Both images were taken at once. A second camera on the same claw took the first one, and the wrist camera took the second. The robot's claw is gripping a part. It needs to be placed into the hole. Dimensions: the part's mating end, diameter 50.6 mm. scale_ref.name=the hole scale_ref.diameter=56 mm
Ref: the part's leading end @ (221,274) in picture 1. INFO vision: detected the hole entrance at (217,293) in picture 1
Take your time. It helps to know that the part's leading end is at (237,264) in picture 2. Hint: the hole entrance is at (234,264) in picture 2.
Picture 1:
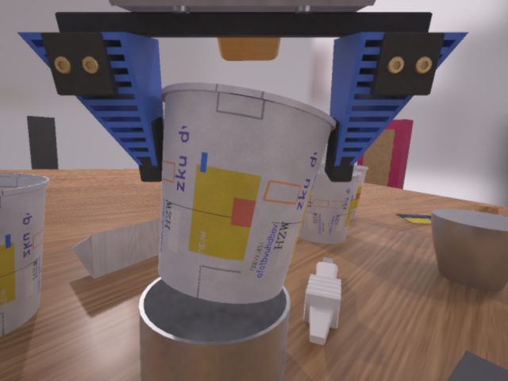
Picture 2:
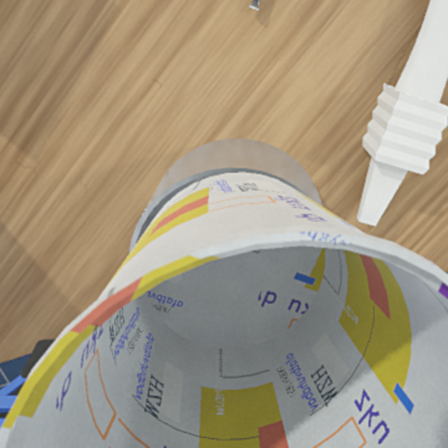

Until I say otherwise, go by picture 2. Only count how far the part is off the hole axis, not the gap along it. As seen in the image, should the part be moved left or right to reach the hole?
Left

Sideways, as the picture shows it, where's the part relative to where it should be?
Too far right

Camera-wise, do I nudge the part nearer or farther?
farther

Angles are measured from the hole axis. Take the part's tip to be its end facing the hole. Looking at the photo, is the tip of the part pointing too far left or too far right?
It's pointing too far left.

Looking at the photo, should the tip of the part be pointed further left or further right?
It should be pointed further right.

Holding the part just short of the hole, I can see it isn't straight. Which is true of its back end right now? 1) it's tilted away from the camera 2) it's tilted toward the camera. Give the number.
2

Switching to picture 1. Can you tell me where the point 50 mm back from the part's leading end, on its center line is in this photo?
(242,154)

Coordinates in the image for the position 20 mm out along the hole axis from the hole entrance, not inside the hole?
(218,247)

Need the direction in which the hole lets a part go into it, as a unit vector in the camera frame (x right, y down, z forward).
[-0.05, 0.98, 0.19]

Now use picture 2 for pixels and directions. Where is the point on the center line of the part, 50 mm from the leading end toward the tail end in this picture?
(265,396)

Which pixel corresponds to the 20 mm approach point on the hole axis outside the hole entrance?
(231,308)

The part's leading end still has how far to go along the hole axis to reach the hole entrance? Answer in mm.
7 mm

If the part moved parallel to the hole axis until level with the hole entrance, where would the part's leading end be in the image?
(238,251)

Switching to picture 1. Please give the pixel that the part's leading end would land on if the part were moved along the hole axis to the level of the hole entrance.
(221,288)

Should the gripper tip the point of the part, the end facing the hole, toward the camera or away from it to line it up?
Away from it

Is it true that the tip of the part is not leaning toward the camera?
No
